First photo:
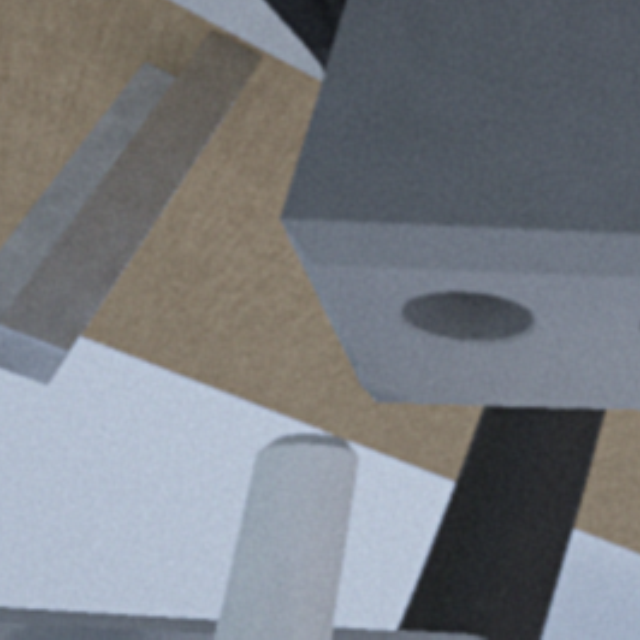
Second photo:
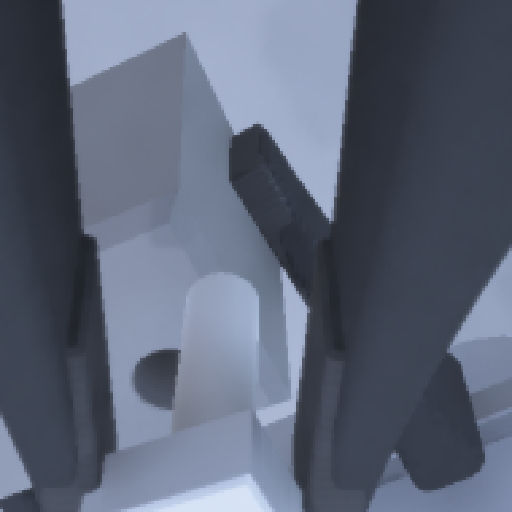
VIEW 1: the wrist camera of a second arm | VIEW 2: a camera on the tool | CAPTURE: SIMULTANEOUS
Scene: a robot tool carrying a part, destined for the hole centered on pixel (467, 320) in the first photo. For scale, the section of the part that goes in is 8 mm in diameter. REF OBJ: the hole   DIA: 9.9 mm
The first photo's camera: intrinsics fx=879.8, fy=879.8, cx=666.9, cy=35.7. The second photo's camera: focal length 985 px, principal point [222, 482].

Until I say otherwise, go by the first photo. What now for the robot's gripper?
Swing the part's rear end 3 degrees left, pivoting on its tip. Move the part 10.0 mm right and 14.9 mm towards the camera. Then push it straight in.
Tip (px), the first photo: [311, 442]
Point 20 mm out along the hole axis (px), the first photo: [422, 637]
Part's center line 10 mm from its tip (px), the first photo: [283, 585]
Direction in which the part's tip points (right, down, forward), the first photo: [-0.05, -0.78, 0.62]
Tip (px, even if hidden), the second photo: [223, 297]
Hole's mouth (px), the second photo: [171, 381]
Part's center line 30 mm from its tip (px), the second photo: [207, 498]
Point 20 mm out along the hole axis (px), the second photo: [166, 498]
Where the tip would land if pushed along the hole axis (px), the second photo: [222, 268]
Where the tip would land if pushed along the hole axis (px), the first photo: [327, 372]
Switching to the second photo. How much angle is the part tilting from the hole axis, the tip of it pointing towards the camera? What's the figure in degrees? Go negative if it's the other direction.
0
